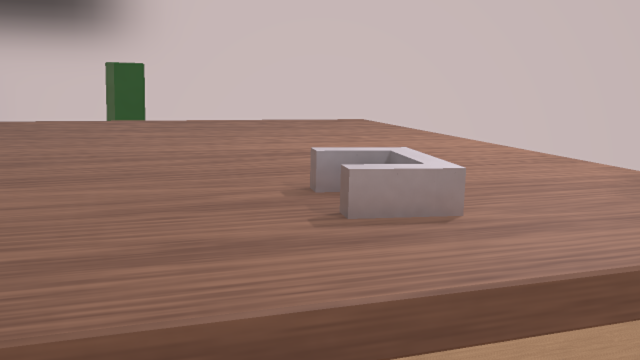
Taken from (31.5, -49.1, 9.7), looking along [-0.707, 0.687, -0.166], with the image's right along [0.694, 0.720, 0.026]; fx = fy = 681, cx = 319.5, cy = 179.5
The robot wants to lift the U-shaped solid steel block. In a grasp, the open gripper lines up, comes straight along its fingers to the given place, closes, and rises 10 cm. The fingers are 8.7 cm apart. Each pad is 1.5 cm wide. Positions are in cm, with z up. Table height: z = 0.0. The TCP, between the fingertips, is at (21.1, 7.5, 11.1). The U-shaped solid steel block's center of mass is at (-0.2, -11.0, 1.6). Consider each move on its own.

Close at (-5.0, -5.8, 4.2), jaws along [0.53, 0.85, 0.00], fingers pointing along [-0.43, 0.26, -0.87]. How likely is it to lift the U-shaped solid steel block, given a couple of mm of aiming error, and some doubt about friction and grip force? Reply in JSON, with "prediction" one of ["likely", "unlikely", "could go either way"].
{"prediction": "unlikely"}

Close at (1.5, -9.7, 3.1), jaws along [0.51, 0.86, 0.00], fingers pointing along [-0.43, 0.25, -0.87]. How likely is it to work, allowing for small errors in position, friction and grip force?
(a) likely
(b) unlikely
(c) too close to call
c
